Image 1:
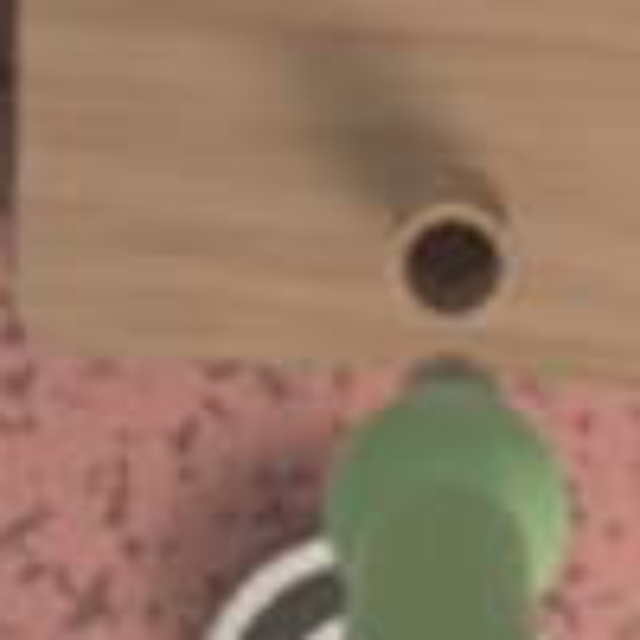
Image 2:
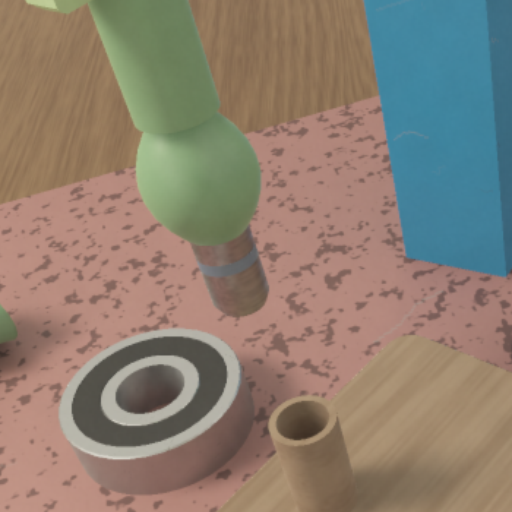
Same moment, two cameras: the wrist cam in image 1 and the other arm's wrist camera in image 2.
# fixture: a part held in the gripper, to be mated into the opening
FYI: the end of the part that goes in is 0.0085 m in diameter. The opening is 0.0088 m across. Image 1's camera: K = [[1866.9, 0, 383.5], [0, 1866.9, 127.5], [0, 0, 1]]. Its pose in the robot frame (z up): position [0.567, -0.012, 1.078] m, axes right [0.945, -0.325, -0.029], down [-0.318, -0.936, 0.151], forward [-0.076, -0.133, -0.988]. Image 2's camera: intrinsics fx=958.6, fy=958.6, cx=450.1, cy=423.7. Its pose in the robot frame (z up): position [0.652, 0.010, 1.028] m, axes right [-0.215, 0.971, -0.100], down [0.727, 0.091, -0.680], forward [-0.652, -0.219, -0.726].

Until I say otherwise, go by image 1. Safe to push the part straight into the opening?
Not yet. Tilt the part's back end 3° toward the top of the picture, pivoting on its leading end. Move the part 5.1 mm toward the top of the picture. Then slide it straight in.
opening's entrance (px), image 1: (452, 267)
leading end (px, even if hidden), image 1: (450, 399)
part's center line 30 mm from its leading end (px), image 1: (442, 569)
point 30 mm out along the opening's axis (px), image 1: (455, 361)
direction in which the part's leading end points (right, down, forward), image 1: [0.05, -0.20, 0.98]
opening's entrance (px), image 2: (302, 419)
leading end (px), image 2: (243, 302)
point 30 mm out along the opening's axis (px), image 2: (256, 272)
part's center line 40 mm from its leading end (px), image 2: (149, 31)
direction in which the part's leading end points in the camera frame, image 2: [0.13, 0.71, 0.69]
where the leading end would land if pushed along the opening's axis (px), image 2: (279, 408)
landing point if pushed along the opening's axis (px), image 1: (449, 324)

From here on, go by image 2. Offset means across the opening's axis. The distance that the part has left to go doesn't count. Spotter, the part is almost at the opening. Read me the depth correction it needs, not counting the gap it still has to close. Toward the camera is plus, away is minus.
+4.1 mm
